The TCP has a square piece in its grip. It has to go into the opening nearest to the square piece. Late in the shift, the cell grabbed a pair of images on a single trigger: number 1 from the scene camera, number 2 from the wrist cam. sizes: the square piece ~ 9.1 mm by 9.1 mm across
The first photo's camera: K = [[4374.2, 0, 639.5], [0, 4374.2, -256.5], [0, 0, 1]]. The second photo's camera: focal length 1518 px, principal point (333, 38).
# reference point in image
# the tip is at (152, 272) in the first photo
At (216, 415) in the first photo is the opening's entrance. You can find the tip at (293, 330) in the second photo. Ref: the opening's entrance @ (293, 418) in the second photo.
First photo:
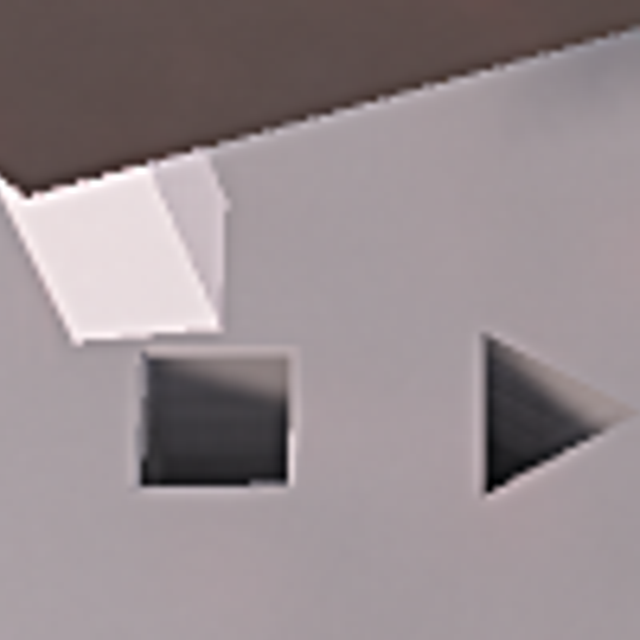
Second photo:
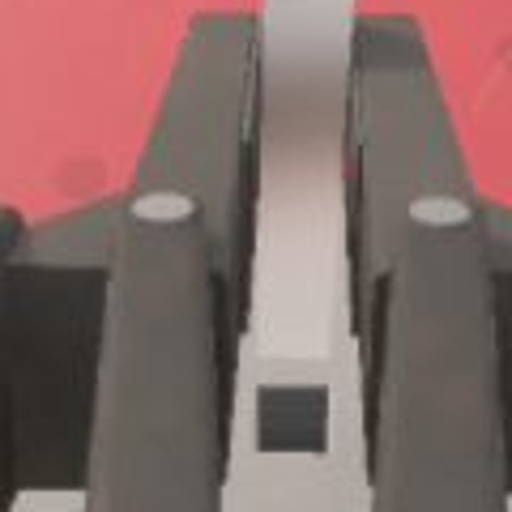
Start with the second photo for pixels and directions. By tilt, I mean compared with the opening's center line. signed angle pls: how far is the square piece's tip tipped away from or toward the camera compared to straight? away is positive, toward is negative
-10°

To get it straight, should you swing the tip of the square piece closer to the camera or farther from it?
farther

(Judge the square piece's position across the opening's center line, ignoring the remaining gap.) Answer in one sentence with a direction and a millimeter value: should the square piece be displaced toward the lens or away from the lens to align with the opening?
It should be displaced 3 mm toward the lens.

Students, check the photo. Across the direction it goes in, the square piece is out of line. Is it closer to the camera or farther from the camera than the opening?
Farther
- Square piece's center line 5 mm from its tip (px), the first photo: (133, 231)
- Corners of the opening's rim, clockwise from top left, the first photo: (147, 352), (291, 350), (287, 481), (140, 482)
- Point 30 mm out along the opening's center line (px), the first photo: (187, 180)
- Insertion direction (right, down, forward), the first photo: [-0.02, 0.59, 0.80]
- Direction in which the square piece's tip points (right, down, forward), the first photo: [0.15, 0.60, 0.79]
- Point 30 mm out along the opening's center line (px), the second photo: (294, 306)
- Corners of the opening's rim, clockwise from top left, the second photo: (259, 386), (327, 387), (327, 451), (256, 451)
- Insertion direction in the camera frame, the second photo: [-0.03, 0.65, 0.76]
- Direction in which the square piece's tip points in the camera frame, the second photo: [-0.04, 0.77, 0.64]
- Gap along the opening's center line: 19 mm
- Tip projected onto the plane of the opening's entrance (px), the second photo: (292, 399)
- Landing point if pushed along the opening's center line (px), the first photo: (172, 417)

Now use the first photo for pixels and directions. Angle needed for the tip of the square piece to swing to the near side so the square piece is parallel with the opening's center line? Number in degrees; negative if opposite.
-3

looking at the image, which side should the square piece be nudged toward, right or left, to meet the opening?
right
